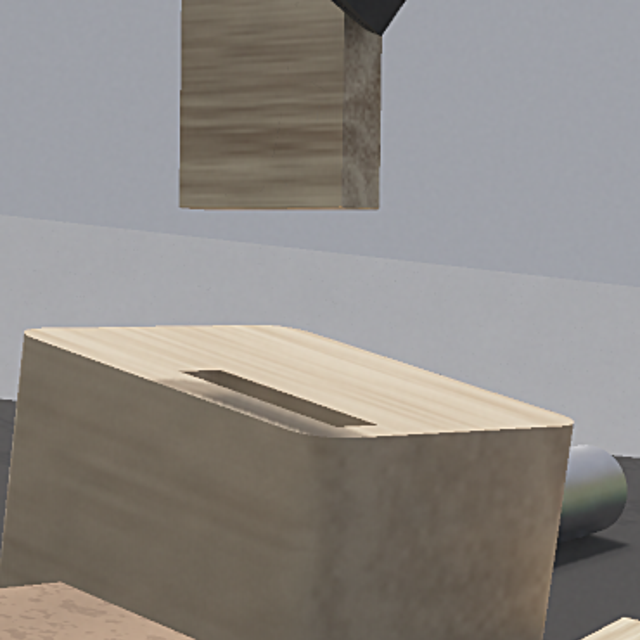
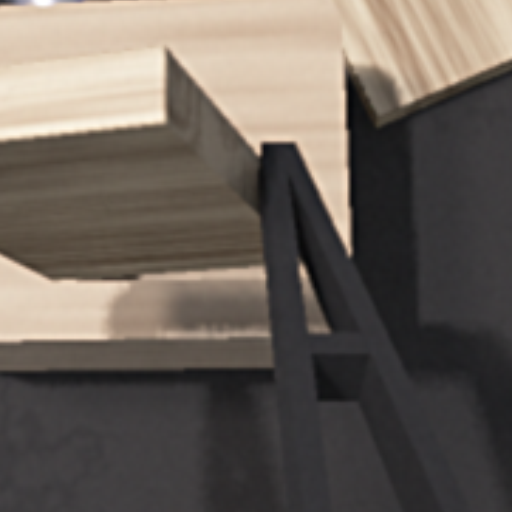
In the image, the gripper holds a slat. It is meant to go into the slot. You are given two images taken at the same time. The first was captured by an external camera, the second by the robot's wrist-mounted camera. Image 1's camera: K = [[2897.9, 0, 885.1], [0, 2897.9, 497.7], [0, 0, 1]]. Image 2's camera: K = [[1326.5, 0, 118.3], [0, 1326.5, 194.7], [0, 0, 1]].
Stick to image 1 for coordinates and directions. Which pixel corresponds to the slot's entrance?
(276, 397)

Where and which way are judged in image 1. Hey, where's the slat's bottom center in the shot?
(277, 209)

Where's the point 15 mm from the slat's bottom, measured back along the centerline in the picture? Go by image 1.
(278, 101)

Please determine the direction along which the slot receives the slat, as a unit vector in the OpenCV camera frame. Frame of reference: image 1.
[-0.16, 0.97, 0.20]

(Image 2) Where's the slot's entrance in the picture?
(192, 253)

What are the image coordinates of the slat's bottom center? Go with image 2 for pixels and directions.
(176, 246)

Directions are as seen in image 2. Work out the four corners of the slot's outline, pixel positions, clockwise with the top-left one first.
(77, 231), (309, 225), (311, 277), (77, 281)

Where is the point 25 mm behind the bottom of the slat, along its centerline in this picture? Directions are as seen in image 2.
(110, 198)

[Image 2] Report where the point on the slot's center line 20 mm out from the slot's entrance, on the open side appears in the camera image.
(178, 225)

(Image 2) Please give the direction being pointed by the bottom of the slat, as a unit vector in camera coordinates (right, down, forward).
[0.33, 0.25, 0.91]

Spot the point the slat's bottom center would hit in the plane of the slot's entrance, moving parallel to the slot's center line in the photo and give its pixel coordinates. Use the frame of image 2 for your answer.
(195, 283)

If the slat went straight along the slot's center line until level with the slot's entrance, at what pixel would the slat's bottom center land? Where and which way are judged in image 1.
(254, 399)

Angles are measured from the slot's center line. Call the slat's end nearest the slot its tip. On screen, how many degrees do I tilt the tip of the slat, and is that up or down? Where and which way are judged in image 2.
2°, up

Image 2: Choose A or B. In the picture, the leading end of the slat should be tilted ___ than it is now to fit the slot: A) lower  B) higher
B

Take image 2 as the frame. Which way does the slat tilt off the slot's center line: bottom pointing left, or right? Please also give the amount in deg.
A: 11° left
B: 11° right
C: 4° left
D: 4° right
B

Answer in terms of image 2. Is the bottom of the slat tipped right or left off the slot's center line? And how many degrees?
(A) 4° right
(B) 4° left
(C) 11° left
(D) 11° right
D

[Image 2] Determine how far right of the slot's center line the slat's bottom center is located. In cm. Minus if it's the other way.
+0.04

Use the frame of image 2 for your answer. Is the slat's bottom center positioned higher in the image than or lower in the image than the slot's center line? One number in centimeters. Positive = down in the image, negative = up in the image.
+0.44

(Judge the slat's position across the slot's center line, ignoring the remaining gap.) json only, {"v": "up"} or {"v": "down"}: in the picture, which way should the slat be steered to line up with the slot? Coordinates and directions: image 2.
{"v": "up"}

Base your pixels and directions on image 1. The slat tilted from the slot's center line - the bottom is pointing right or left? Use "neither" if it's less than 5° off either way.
right

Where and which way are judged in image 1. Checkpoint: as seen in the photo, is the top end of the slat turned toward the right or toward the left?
left
